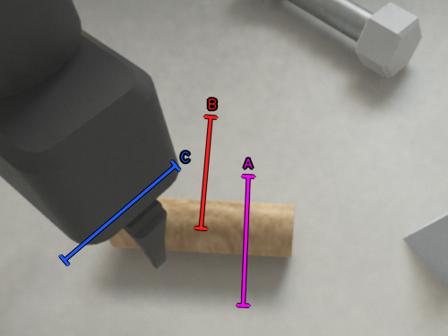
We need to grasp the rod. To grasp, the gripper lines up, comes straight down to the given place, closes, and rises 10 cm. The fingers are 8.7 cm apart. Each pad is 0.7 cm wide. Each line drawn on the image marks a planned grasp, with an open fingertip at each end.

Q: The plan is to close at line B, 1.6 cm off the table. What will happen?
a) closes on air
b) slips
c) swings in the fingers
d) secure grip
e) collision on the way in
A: e
